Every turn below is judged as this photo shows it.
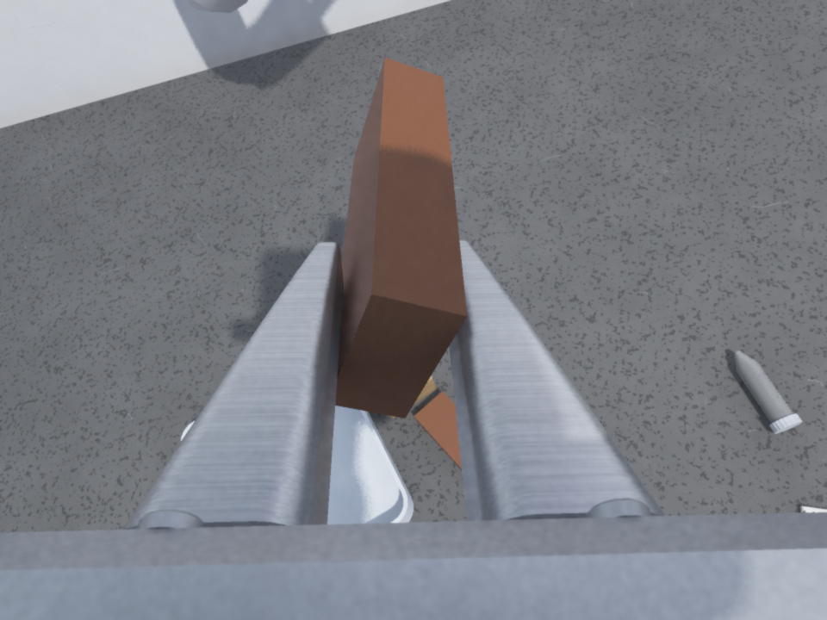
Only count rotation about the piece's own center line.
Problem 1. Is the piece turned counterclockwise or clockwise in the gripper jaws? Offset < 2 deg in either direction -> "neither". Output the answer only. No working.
clockwise
